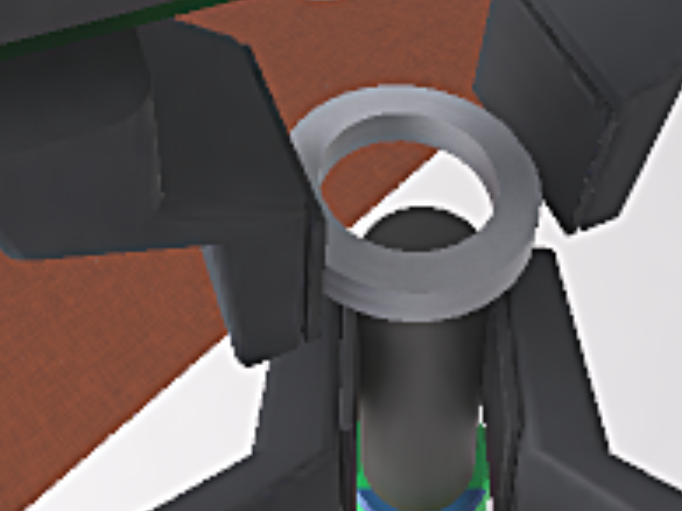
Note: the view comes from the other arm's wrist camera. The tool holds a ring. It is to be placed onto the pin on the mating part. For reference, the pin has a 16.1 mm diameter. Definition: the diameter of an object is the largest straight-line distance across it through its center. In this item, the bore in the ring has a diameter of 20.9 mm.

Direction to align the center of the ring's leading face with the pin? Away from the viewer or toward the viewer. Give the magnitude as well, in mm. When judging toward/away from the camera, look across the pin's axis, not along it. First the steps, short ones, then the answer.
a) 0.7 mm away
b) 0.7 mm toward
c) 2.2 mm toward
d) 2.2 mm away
Leading end at [405, 205], pin at [423, 258]
Gap along the axis ≈ 6.4 mm
Pushed straight on, it lands at [404, 242]
Its miss has a component of 15.3 px away from the viewer
Scale that way ≈ 6.89 px/mm
Offset = 15.3 / 6.89 = 2.2 mm
Answer: c
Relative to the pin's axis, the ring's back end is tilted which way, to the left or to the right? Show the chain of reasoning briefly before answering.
Leading end at [405, 205]
10 mm back along its center line: [412, 143]
If it were straight, that would be at [406, 142]
The difference has a component of 6.2 px to the right
At about 8.82 px/mm, that's 6.2 / 8.82 = 0.7 mm
Its back end leans asin(0.7 / 10) = 4° that way, so its leading end points to the left
Answer: Right
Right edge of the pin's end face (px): [491, 261]
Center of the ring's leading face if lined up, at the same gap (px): [425, 221]
